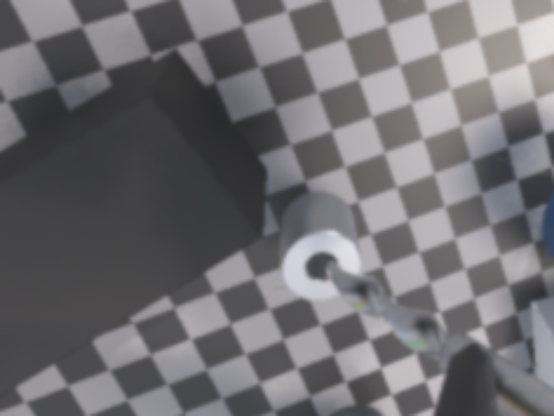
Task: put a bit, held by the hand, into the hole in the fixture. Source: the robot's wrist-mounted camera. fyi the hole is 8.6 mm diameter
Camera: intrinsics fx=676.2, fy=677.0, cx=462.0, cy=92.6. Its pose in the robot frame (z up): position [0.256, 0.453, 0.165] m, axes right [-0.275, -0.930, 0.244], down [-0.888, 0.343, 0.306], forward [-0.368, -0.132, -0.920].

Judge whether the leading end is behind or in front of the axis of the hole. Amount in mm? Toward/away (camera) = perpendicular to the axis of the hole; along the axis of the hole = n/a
in front, 4 mm

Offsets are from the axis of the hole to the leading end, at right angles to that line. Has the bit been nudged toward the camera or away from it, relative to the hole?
Toward it

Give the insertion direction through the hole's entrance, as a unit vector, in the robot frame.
[0.00, 0.00, -1.00]

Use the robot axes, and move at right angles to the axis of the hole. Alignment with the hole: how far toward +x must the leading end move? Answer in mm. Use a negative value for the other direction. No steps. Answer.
-4

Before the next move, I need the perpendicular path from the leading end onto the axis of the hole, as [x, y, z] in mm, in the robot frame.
[-3.5, 4.4, 0.0]

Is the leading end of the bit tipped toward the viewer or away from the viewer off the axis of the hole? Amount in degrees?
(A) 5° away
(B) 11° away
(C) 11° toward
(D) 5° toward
A

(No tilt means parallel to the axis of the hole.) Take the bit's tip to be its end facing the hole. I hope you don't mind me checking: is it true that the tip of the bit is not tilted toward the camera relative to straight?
Yes

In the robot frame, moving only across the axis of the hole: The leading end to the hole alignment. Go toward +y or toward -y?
+y

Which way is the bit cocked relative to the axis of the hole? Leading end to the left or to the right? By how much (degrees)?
left, 27°

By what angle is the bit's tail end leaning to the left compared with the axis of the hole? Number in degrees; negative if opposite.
-27
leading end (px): x=336, y=273
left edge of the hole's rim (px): x=305, y=269
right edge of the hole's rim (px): x=338, y=264
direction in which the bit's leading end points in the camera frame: [-0.66, -0.15, 0.74]
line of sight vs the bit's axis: 39°
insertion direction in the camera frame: [-0.24, -0.31, 0.92]
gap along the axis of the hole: 11 mm
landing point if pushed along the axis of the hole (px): x=333, y=249
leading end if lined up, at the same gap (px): x=324, y=291
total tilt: 28°
